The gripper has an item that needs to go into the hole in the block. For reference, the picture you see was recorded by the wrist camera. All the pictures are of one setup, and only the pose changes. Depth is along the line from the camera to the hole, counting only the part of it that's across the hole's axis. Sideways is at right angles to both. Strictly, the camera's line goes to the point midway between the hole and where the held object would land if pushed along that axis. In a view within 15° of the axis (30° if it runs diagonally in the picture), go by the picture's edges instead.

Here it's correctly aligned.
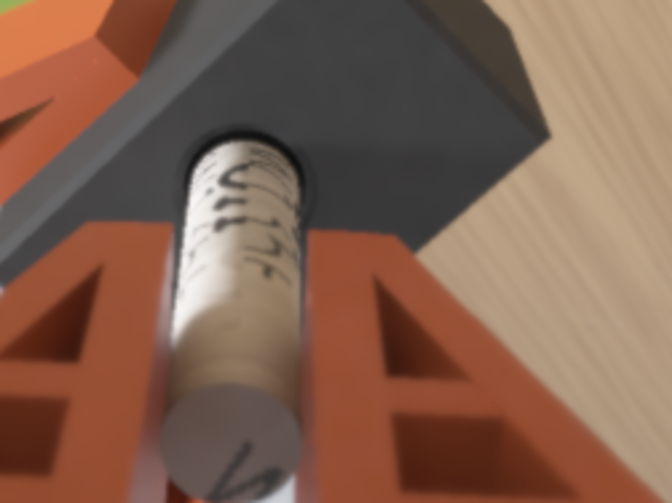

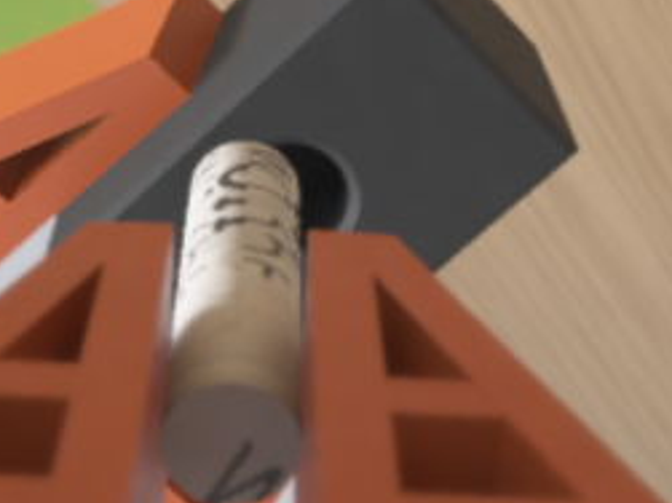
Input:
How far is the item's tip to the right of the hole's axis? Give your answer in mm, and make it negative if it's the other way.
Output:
-3
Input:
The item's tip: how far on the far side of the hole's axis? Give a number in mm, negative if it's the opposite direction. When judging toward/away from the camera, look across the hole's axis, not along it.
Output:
-4
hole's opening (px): (292, 201)
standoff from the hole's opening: 8 mm

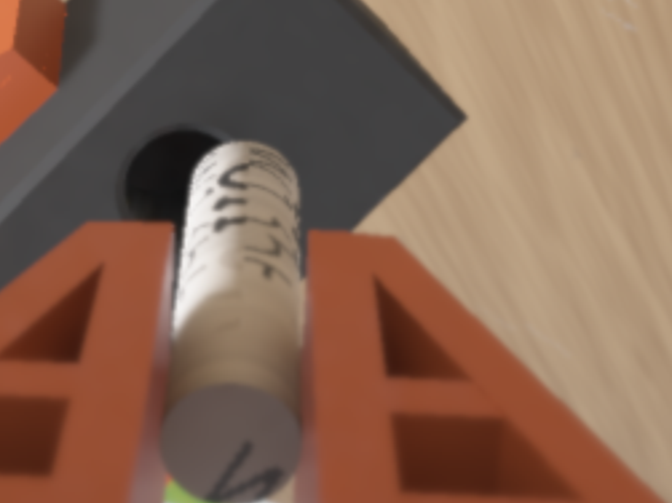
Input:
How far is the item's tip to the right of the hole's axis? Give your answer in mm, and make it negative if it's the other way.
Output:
4
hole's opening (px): (185, 189)
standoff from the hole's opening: 5 mm

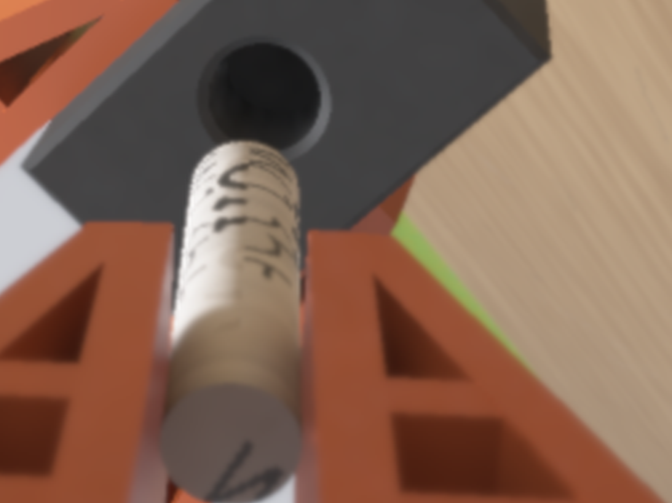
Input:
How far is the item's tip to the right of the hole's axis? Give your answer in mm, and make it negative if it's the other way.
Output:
1
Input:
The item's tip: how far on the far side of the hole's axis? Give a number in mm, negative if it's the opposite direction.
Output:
3
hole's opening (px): (263, 101)
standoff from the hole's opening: 12 mm

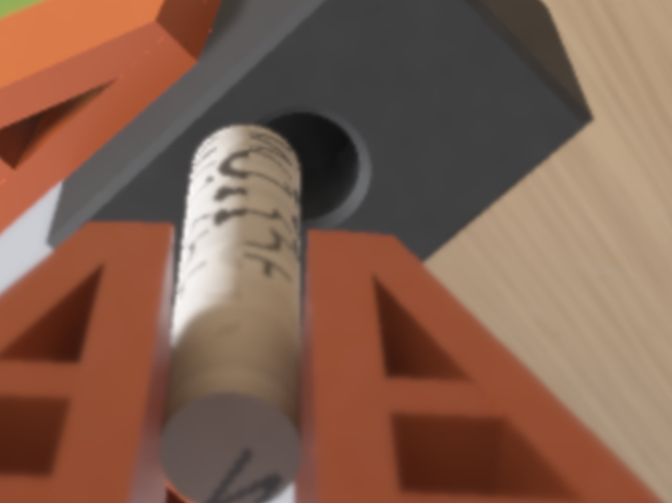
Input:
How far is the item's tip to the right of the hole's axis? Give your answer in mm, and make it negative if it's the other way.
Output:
-4
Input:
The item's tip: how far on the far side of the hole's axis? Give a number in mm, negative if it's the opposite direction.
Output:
-3
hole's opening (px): (301, 171)
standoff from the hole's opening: 7 mm

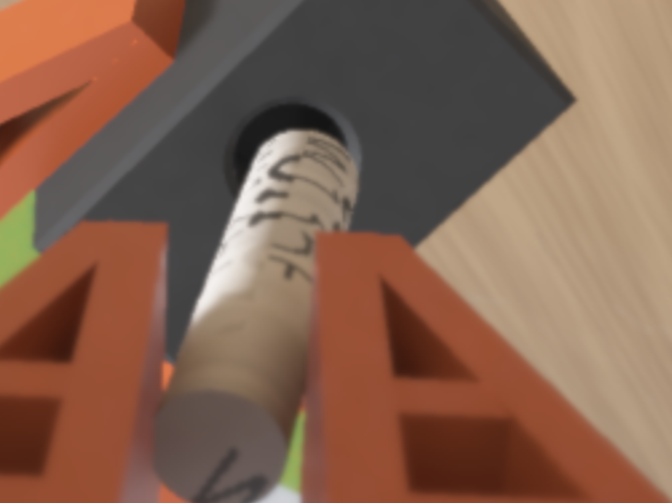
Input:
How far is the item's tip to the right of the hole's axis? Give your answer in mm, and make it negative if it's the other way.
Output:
0
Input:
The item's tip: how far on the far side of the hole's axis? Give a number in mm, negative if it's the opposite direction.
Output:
-1
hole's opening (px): (292, 162)
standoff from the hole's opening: 7 mm

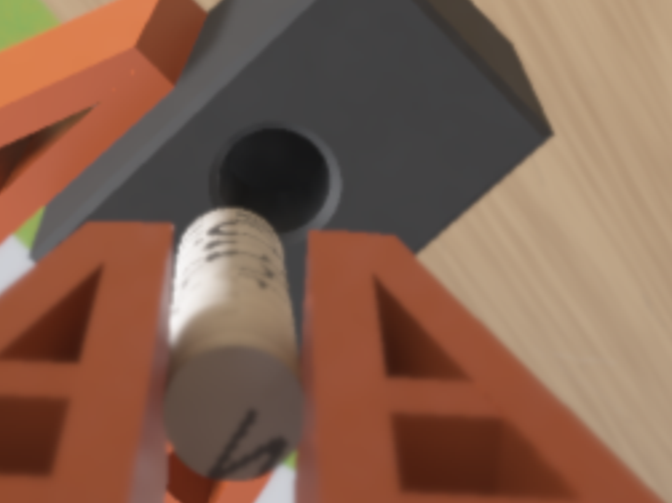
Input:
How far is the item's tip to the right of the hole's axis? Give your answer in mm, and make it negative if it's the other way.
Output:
-3
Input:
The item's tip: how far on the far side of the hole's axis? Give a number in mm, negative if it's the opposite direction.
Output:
2
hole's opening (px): (274, 184)
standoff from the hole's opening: 12 mm
